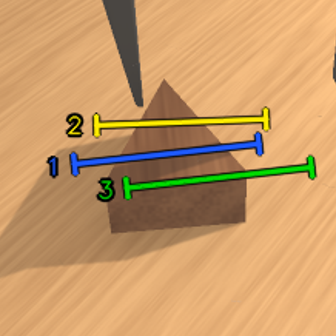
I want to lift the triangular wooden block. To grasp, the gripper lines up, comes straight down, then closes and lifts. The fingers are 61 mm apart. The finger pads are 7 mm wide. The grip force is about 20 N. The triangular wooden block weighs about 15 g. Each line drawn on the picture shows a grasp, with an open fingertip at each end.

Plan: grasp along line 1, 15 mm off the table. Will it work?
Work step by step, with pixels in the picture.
Open fingertips: (74, 164) and (258, 143)
Way in: clear.
The fingers overlap it by 6 mm from their tips.
Width at the pads: 29 mm
Once gripped, the pads press on it about 20° from head-on.
Weight: about 15 g
Center of mass: (172, 166), 1 mm horizontally from the middle of where it's gripped
The pads can hold that.
Answer: Yes
